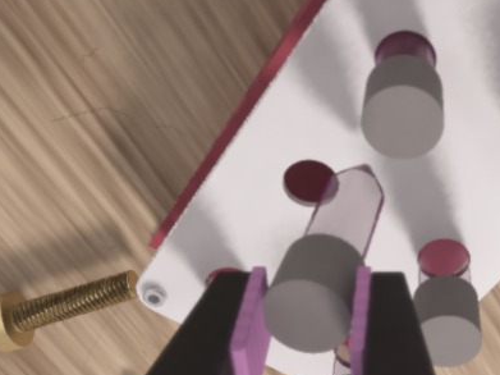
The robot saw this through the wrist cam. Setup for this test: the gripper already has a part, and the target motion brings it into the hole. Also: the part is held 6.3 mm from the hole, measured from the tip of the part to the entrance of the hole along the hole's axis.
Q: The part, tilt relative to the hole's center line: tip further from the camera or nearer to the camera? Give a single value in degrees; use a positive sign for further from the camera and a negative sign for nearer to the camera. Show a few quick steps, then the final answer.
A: Tip at [364, 169]
30 mm back along its center line: [332, 250]
If it were straight, that would be at [354, 257]
The difference has a component of 3.4 px nearer to the camera
At about 4.43 px/mm, that's 3.4 / 4.43 = 0.8 mm
Its rear end leans asin(0.8 / 30) = 2° that way, so its tip points further from the camera
=> 2
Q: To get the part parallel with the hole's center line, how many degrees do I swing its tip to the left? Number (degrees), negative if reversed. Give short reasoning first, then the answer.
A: Tip at [364, 169]
30 mm back along its center line: [332, 250]
If it were straight, that would be at [354, 257]
The difference has a component of 22.5 px to the left
At about 5.6 px/mm, that's 22.5 / 5.6 = 4.0 mm
Its rear end leans asin(4.0 / 30) = 8° that way, so its tip points to the right
=> 8
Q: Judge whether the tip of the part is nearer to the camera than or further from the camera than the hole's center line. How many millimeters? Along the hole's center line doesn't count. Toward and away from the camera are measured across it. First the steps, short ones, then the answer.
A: Tip at [364, 169], hole at [310, 184]
Gap along the axis ≈ 6.3 mm
Pushed straight in, it lands at [366, 154]
Its miss has a component of 38.4 px nearer to the camera
Scale that way ≈ 3.82 px/mm
Offset = 38.4 / 3.82 = 10.1 mm
=> 10.1 mm nearer
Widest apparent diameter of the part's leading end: 14 px
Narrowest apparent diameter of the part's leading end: 12 px
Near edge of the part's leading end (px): [365, 163]
